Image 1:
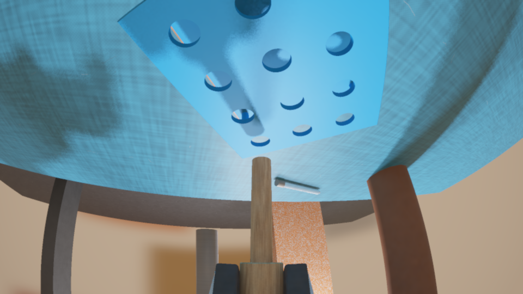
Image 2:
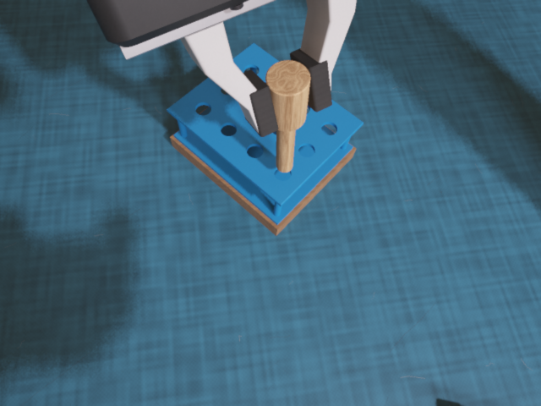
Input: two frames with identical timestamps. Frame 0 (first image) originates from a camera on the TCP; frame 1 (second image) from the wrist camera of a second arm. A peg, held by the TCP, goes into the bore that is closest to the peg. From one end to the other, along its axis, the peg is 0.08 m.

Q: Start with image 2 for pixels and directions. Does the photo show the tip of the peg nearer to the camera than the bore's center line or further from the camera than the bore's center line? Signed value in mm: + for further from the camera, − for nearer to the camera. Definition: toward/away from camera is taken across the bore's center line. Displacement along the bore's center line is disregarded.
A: -1
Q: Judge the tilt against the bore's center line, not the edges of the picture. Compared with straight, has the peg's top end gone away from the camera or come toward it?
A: Toward
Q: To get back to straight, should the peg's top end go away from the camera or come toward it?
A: Away
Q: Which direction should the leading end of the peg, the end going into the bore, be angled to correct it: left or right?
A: left
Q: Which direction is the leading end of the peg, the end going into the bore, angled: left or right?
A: right
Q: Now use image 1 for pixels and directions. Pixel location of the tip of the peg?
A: [261, 161]
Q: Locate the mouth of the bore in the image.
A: [260, 141]
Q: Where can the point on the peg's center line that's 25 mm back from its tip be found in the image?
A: [261, 207]
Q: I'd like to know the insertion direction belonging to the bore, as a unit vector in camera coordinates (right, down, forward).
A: [-0.08, -0.85, 0.52]
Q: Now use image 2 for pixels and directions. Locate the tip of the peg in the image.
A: [284, 165]
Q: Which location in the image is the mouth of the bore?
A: [282, 173]
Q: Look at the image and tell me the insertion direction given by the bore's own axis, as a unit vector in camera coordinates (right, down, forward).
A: [-0.06, 0.42, 0.90]
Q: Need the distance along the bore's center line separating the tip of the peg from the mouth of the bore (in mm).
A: 12
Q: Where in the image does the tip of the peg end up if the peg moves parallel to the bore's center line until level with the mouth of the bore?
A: [282, 174]
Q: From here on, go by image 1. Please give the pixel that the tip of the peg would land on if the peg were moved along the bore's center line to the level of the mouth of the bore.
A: [259, 142]
